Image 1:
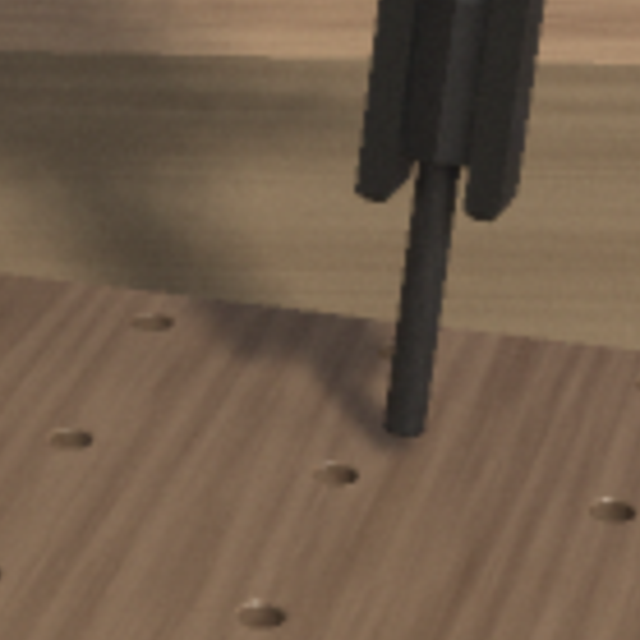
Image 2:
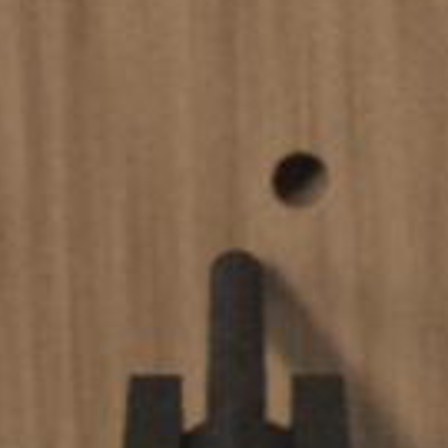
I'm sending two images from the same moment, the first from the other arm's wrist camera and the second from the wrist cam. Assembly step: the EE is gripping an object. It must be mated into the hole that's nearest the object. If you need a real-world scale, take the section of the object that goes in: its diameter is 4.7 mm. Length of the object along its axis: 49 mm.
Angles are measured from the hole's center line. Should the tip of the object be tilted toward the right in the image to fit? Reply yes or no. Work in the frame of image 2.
no
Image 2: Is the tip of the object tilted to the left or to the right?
The tip is tilted to the right.
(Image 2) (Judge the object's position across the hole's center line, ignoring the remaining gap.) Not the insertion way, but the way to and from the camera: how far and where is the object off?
5 mm too far from the camera
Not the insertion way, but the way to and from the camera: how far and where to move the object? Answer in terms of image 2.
5 mm closer to the camera
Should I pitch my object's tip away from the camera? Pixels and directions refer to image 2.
Yes.
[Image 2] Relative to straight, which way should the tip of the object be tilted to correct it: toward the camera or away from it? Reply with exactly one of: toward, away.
away
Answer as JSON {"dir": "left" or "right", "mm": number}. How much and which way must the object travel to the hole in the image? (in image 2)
{"dir": "right", "mm": 8}
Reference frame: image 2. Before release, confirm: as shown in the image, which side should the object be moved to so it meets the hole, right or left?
Right
